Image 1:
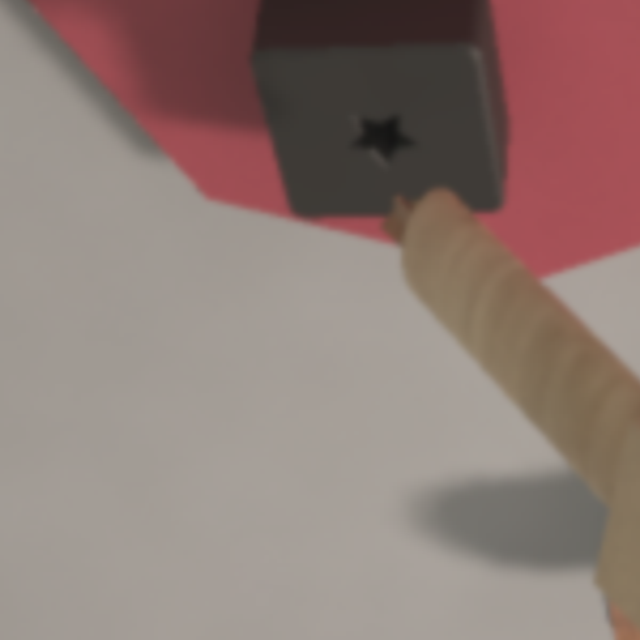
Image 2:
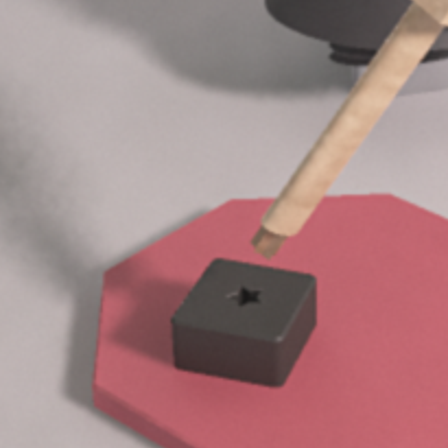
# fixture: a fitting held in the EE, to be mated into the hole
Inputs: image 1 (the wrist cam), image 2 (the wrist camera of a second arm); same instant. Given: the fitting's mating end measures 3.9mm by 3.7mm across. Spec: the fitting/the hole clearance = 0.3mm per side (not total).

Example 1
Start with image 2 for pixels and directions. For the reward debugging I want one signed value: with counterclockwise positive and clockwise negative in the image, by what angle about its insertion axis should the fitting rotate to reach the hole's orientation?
22°
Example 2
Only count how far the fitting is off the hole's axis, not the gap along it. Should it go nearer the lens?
No
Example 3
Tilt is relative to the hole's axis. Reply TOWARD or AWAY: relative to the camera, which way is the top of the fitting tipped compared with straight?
AWAY
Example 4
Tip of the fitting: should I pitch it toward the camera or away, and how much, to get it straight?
Away, 6°
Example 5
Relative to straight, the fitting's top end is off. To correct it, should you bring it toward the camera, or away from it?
toward
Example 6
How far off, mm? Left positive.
-2.3 mm
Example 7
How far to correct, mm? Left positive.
2.3 mm
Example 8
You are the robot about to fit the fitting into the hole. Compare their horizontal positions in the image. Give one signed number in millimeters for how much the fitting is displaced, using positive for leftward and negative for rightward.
-2.3 mm
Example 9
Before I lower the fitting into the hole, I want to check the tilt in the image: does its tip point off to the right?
No
